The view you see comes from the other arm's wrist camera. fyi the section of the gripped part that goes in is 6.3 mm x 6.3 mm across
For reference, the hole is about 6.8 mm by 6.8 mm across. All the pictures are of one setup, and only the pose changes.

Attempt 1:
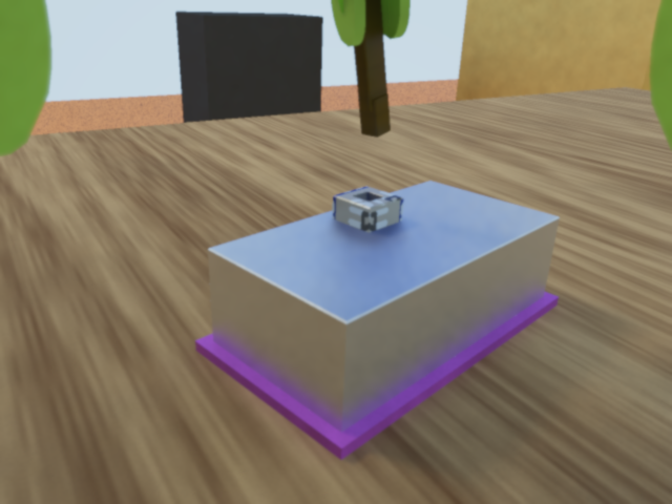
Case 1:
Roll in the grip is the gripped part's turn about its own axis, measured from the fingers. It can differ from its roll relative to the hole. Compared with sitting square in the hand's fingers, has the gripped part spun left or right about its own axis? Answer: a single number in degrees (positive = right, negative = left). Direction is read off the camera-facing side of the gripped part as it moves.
31
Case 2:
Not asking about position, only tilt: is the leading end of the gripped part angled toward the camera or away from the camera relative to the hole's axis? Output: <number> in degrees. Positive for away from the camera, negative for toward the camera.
8
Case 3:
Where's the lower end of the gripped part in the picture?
(376, 132)
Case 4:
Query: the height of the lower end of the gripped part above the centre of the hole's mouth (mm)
18 mm

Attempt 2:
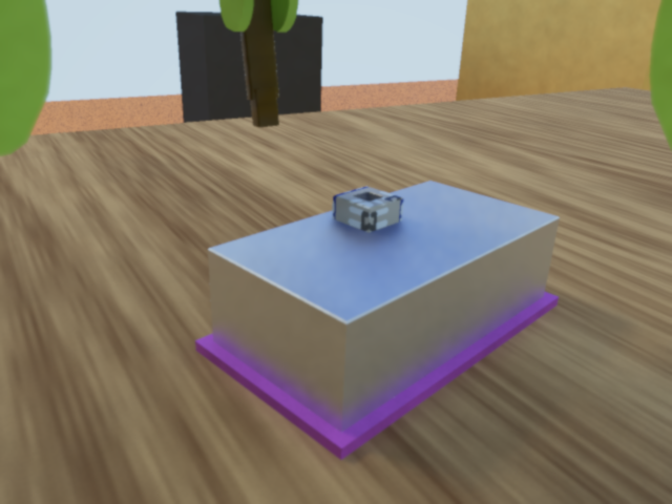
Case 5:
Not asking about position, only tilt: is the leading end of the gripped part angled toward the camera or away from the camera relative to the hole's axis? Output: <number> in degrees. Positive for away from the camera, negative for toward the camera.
-5
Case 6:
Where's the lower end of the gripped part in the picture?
(266, 125)
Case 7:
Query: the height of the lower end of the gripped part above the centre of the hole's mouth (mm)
19 mm

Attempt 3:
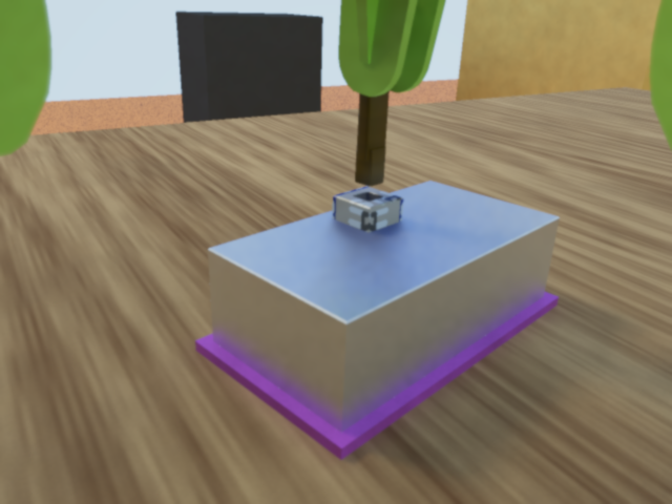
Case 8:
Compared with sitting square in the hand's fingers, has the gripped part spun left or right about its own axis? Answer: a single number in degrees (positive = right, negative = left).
0
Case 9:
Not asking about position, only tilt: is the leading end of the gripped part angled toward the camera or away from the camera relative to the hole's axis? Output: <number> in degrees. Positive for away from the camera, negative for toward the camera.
0
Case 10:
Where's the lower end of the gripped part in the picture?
(369, 182)
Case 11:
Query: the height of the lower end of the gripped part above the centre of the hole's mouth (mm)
4 mm

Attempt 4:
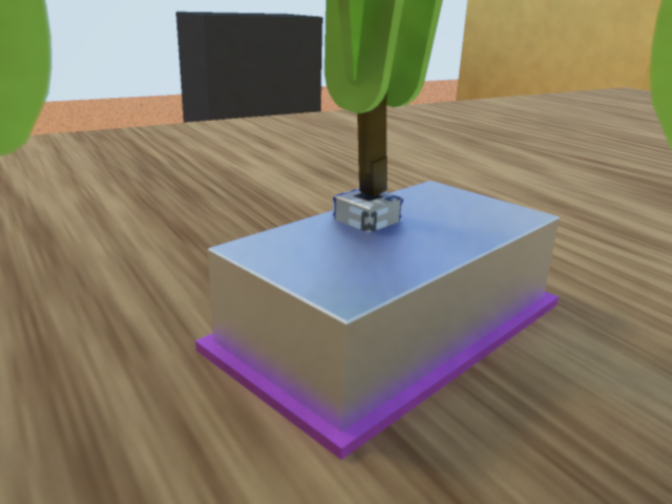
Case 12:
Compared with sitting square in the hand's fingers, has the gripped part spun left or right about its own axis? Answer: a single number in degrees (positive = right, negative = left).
0
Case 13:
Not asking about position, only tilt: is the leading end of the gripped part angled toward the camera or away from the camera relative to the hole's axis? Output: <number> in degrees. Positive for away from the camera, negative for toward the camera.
8
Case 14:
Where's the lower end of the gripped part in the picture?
(373, 190)
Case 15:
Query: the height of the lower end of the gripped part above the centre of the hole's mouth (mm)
1 mm

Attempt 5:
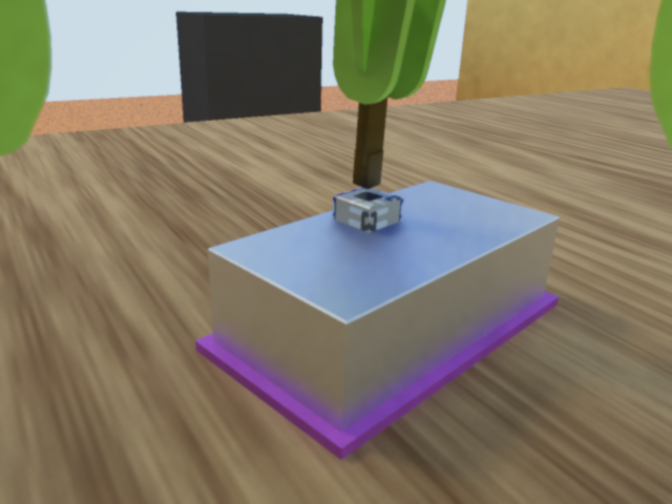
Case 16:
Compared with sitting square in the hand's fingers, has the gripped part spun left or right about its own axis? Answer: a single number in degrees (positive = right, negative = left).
0
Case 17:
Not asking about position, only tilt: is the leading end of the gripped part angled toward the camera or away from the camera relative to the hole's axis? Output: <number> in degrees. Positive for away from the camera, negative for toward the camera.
7
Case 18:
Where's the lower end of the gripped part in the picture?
(366, 184)
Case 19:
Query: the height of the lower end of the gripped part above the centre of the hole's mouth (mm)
3 mm

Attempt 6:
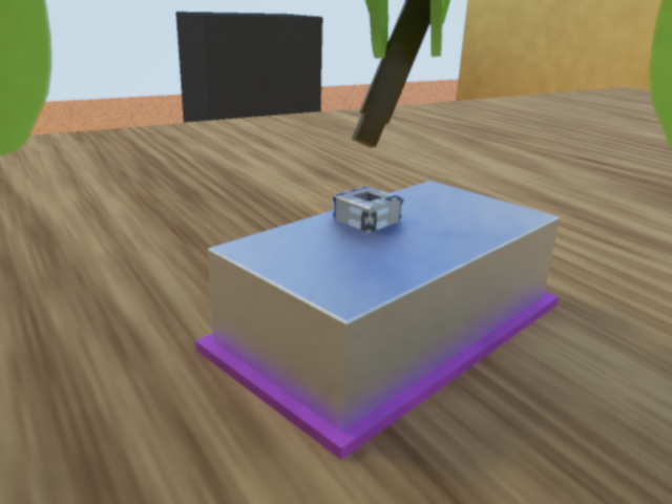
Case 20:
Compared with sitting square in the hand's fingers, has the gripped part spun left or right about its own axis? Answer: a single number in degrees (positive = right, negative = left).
26
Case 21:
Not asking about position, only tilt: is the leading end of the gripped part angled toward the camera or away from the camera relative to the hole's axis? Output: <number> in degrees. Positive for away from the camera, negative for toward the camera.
-22
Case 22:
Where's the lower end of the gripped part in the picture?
(363, 143)
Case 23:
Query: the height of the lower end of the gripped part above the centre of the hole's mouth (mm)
16 mm

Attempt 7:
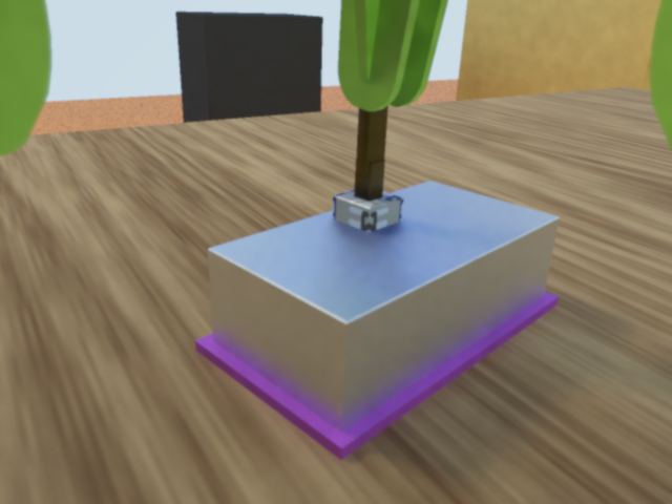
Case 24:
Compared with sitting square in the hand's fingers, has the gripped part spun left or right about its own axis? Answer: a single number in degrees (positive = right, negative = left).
0
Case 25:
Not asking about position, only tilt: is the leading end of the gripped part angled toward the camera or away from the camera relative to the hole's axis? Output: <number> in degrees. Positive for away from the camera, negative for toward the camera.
0
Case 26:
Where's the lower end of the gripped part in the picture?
(368, 195)
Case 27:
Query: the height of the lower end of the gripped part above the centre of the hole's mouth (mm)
0 mm

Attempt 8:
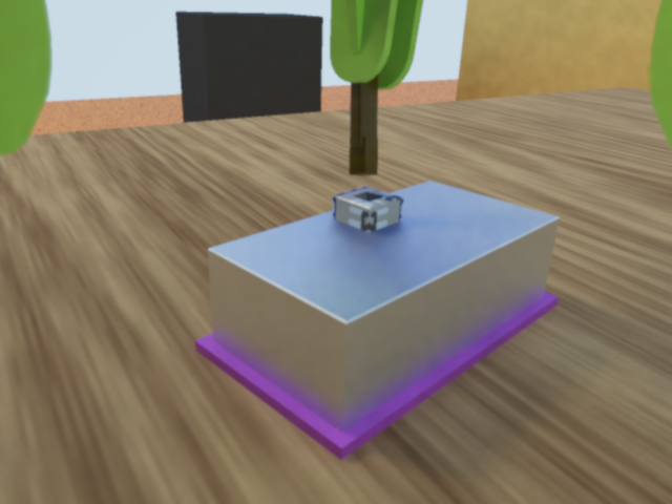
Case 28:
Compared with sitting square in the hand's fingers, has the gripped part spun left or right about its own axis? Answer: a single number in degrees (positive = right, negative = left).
0
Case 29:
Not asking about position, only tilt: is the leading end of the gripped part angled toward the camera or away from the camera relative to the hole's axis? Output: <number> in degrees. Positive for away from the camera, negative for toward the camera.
-21
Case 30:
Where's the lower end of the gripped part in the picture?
(363, 175)
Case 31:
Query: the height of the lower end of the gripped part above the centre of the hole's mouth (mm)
5 mm
